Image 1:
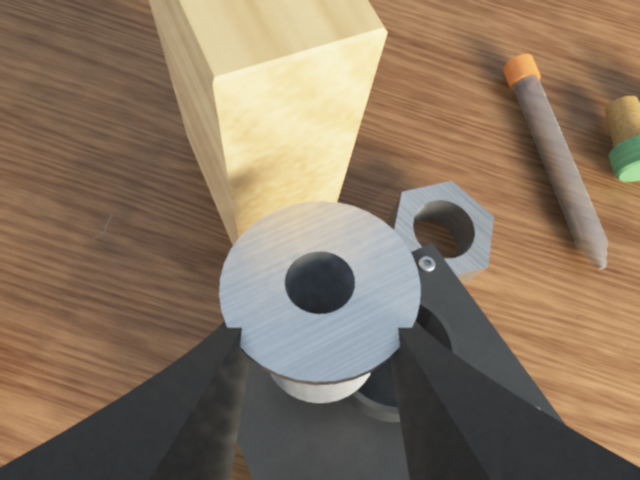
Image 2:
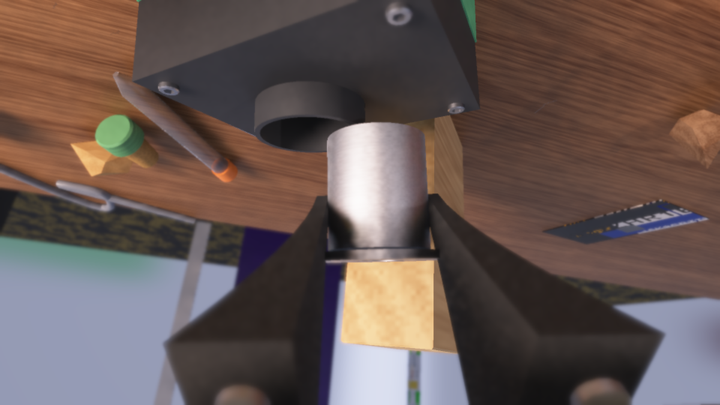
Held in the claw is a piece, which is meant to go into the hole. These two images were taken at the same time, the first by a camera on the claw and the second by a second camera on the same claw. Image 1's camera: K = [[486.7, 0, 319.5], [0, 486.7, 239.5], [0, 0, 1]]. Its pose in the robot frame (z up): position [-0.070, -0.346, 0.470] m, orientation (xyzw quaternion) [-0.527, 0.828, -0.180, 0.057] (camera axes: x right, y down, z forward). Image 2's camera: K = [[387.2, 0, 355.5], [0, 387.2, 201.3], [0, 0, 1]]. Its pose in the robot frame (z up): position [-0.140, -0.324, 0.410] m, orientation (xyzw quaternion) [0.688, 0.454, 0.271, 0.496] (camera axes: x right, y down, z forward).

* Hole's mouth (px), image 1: (394, 348)
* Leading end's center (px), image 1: (320, 345)
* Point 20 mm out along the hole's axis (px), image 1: (408, 313)
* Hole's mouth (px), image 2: (310, 136)
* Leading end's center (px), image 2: (375, 140)
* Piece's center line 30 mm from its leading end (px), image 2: (379, 254)
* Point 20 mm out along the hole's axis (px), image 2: (310, 210)
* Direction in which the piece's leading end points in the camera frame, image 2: [-0.02, -0.98, 0.17]
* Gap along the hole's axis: 1.5 mm
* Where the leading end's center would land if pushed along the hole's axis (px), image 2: (375, 135)
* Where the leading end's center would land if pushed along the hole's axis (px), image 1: (320, 347)
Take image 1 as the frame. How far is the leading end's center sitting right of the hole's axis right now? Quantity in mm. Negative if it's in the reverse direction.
-16.9
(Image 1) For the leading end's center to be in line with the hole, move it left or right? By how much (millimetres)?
Right, 16.9 mm
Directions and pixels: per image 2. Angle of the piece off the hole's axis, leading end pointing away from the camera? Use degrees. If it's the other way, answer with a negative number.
0
